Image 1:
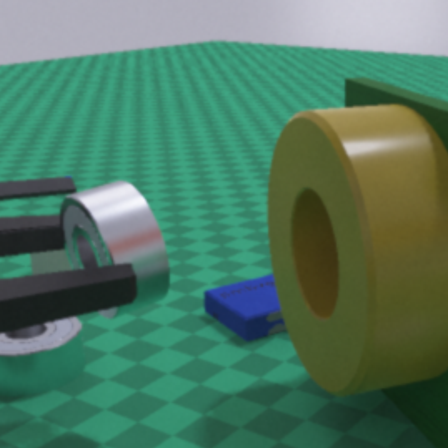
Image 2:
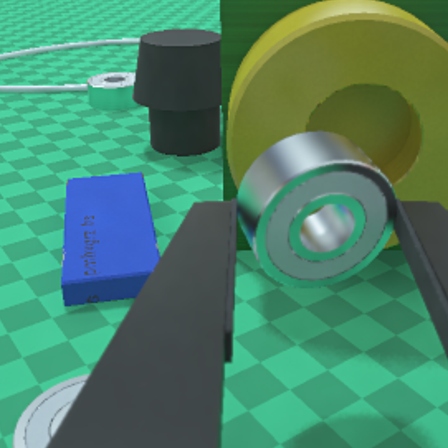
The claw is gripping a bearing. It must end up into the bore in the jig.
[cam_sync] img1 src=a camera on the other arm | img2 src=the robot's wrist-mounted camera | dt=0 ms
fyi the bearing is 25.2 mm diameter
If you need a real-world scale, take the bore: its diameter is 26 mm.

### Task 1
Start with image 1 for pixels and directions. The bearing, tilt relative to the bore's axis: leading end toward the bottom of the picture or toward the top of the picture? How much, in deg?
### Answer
up, 12°

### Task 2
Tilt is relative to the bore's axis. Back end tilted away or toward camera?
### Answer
toward

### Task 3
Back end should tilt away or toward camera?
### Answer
away

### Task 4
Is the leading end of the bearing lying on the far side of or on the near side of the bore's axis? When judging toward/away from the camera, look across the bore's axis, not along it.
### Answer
far side

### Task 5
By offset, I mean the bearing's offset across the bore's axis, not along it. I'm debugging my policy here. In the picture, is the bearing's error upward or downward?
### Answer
Upward

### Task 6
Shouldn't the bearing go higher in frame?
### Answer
No
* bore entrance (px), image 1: (313, 254)
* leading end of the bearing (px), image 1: (138, 241)
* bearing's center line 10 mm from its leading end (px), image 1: (90, 257)
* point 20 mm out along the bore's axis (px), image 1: (214, 267)
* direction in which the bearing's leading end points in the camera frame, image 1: [0.77, -0.31, 0.56]
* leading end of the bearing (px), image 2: (305, 195)
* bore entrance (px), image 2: (362, 141)
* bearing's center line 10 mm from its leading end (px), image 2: (326, 226)
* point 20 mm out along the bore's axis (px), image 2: (378, 178)
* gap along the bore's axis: 3.14 cm
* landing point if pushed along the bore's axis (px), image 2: (294, 133)
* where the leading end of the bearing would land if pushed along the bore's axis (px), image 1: (287, 223)

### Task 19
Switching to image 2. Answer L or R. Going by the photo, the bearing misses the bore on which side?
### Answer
L
